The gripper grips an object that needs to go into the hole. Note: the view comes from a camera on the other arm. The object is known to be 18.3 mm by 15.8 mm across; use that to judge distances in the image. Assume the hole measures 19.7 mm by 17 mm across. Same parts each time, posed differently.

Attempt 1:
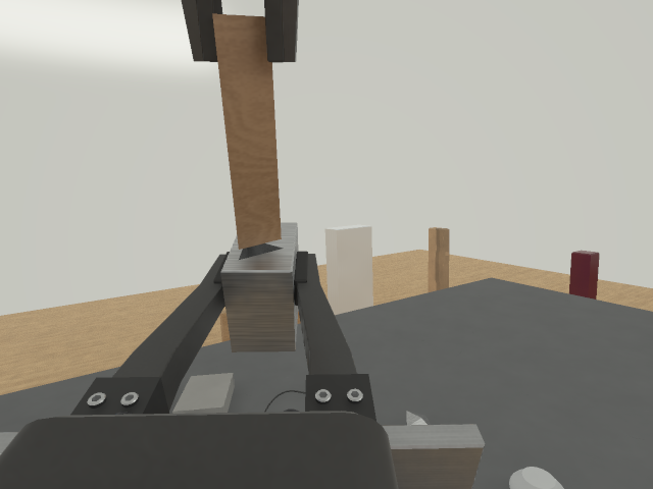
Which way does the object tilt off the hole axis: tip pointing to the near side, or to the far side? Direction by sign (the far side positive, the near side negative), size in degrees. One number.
0

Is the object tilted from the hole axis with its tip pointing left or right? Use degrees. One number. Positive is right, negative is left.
0
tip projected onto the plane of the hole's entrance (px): [256, 248]

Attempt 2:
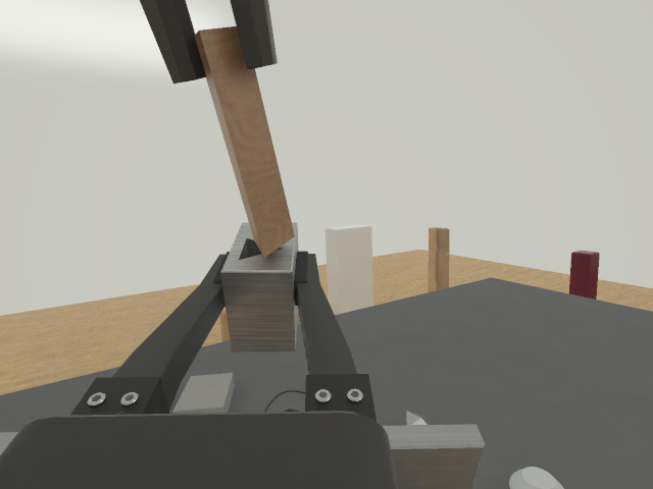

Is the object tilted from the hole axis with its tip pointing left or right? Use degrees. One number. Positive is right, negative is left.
+10
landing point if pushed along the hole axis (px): [271, 247]

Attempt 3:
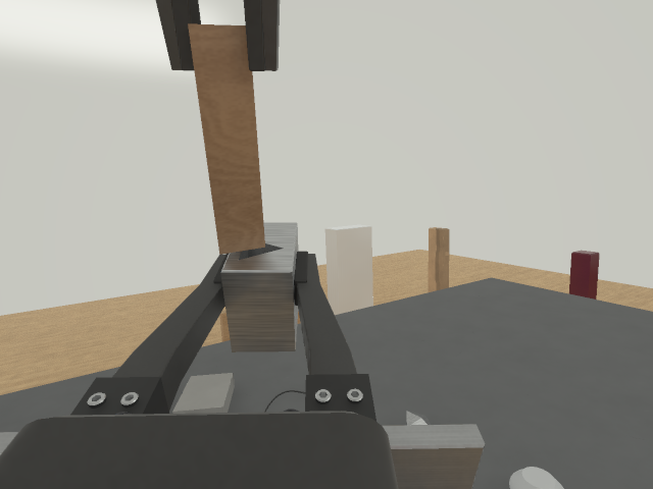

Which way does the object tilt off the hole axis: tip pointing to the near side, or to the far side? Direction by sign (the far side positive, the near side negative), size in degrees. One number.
0

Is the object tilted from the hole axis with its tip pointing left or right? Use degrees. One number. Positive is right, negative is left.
0
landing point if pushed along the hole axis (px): [241, 248]

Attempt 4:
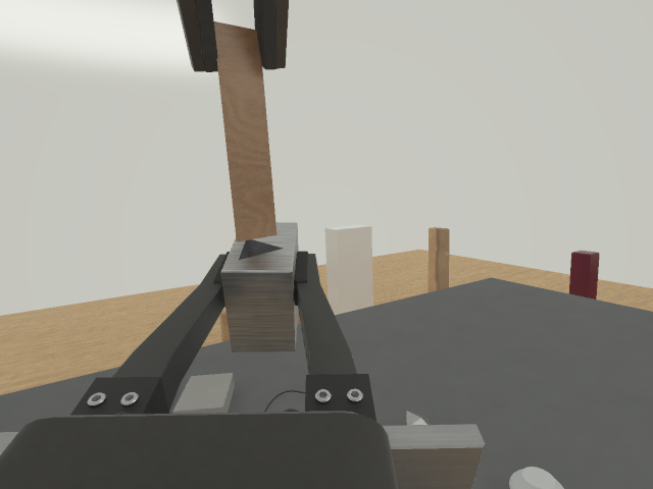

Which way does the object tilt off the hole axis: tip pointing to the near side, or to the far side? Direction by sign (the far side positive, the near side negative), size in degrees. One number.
-17

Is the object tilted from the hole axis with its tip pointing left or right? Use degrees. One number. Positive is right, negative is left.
0
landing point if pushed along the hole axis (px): [252, 247]

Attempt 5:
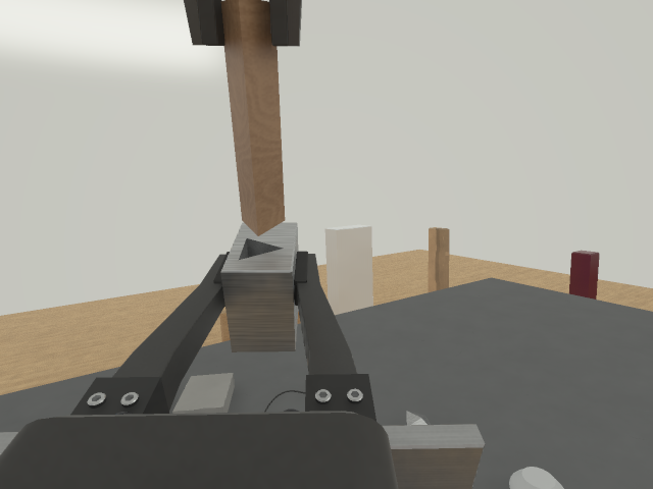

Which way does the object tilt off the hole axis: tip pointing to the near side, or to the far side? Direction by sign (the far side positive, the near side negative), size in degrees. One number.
0

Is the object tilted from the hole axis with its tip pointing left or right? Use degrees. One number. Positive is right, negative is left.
0
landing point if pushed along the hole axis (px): [263, 244]

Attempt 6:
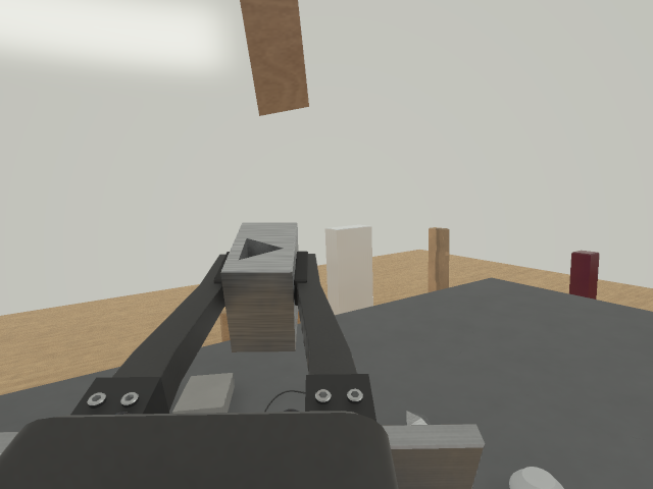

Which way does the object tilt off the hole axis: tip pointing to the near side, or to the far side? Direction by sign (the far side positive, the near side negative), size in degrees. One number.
+1

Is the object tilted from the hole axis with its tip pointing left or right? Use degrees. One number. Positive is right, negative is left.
+6
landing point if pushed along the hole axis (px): [285, 253]

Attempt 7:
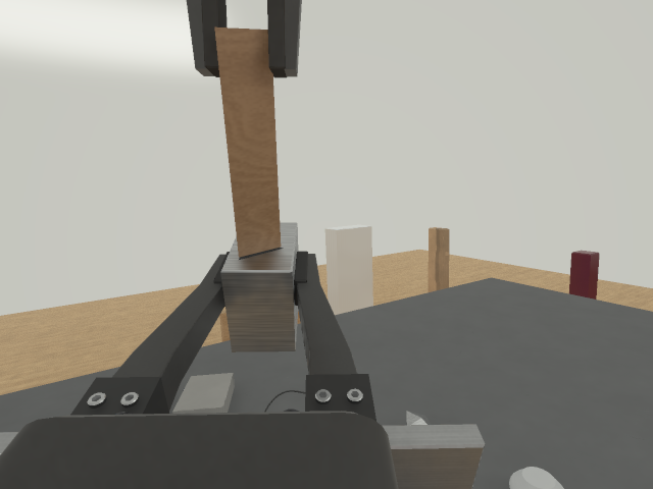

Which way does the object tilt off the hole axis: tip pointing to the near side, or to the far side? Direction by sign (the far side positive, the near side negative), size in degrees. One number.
0

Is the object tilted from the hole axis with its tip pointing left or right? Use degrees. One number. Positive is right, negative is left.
0
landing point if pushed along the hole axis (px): [255, 248]

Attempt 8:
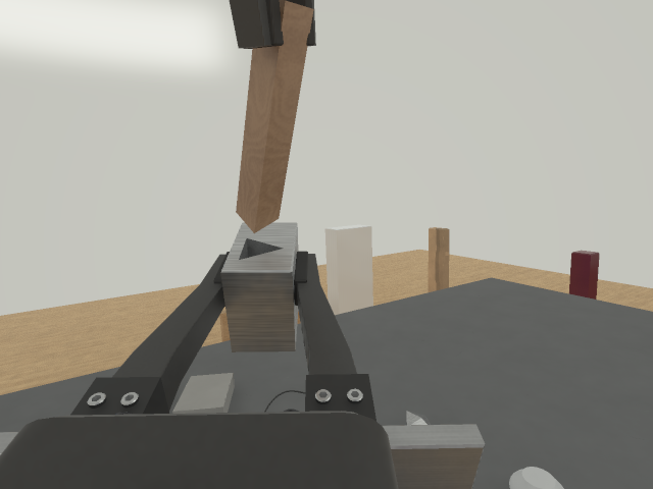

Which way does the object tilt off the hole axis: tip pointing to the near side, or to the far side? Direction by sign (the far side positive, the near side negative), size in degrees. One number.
+5

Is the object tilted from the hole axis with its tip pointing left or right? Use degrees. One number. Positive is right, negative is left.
-11
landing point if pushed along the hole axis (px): [258, 242]
